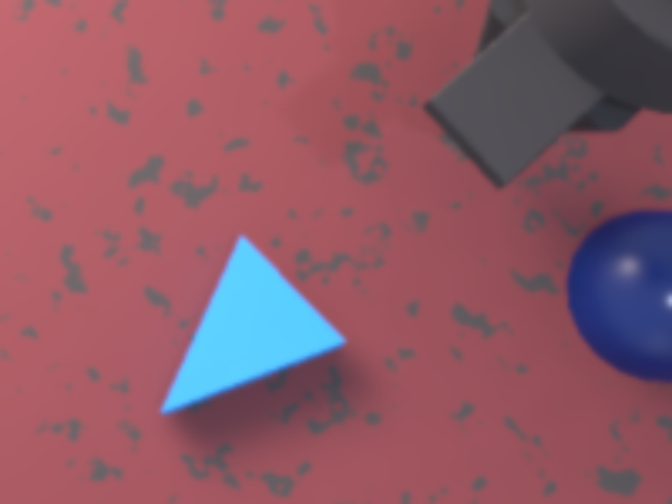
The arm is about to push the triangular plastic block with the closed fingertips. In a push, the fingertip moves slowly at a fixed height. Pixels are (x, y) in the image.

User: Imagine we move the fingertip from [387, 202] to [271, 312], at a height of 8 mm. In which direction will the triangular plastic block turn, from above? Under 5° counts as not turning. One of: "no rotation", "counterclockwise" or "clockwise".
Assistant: no rotation
